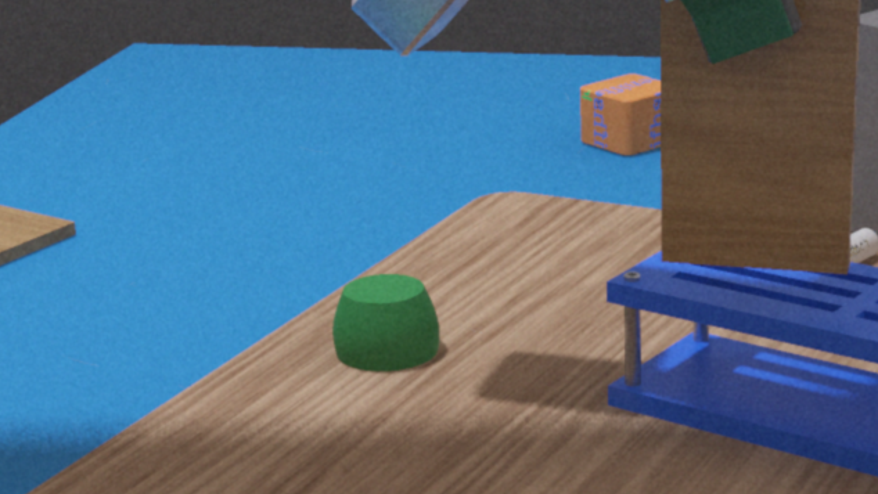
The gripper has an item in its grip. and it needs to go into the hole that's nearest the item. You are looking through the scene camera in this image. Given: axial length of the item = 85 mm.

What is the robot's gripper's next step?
Turn the item 20° clockwise, as seen from its upper end. Shift the item 3.8 mm away from the camera. Then slide it straight in.
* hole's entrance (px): [754, 291]
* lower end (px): [754, 265]
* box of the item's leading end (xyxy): [660, 256, 849, 274]
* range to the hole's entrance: 57.9 cm
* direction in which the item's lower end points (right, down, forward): [0.05, 0.91, 0.40]
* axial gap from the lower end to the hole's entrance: 9.5 mm
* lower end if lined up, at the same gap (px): [755, 260]
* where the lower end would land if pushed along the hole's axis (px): [753, 295]
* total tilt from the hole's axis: 0°
